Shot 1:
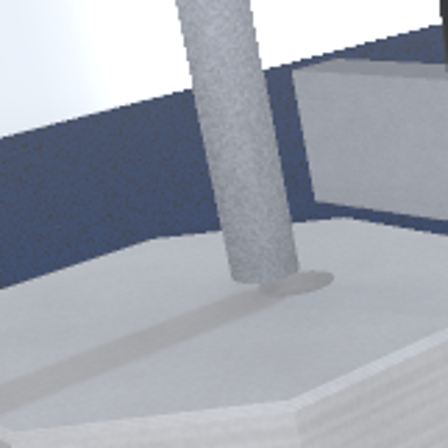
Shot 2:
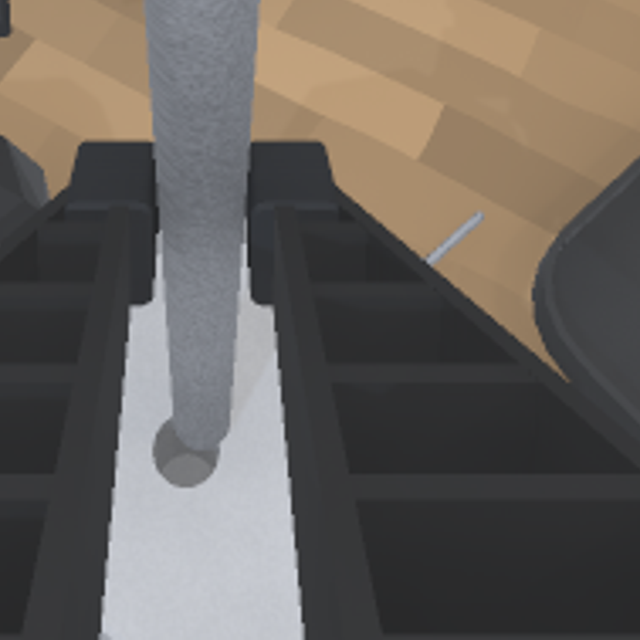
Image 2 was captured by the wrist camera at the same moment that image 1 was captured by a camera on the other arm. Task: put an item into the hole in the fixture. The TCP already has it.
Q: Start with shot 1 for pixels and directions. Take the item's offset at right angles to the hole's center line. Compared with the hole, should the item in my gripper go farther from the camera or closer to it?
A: It should go farther from the camera.

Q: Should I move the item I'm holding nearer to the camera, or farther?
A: I should move it farther.

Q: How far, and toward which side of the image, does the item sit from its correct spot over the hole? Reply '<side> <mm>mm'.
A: left 4.0mm

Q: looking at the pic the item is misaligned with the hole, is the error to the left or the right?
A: to the left

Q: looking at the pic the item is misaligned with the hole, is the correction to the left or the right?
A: to the right
